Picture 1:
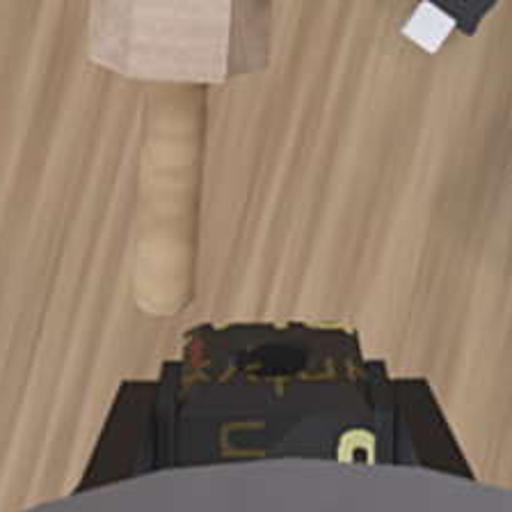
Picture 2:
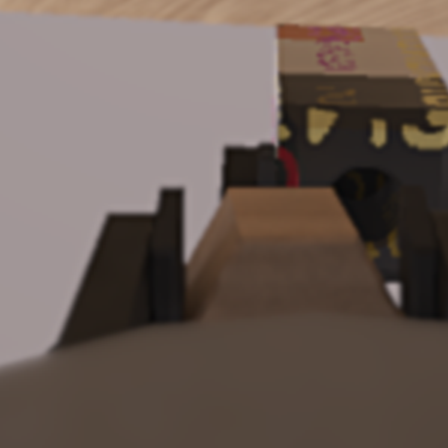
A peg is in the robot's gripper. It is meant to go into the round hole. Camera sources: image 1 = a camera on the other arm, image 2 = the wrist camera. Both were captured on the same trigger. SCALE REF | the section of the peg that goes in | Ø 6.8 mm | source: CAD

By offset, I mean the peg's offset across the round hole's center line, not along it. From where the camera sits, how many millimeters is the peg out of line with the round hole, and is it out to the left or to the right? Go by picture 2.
11.6 mm, to the left
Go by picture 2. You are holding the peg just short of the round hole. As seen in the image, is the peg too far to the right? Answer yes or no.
No
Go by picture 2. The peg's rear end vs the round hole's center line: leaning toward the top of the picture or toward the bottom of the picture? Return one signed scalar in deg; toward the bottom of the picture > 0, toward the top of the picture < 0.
-3
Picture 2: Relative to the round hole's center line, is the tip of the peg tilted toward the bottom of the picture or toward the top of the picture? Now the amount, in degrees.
down, 3°
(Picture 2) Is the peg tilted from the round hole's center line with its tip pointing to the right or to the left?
left
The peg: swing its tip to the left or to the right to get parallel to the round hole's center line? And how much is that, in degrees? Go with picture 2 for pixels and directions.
right, 4°
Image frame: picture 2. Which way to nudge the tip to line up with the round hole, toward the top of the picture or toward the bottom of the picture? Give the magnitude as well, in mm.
down, 0.3 mm
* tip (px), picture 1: (162, 307)
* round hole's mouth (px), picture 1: (270, 356)
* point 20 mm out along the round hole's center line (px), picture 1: (270, 178)
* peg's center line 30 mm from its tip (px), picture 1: (180, 30)
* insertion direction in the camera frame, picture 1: [0.00, 0.98, 0.18]
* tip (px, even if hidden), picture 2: (258, 217)
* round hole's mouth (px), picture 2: (364, 206)
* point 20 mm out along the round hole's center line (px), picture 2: (376, 258)
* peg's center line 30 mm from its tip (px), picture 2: (282, 288)
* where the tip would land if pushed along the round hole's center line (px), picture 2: (259, 203)
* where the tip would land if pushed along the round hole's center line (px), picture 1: (163, 358)
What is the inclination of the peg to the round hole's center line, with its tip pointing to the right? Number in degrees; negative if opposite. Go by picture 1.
-4
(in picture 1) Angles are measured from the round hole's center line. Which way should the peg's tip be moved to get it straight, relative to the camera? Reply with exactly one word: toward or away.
away
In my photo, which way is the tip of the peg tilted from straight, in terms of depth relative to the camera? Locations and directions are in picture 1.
Toward the camera
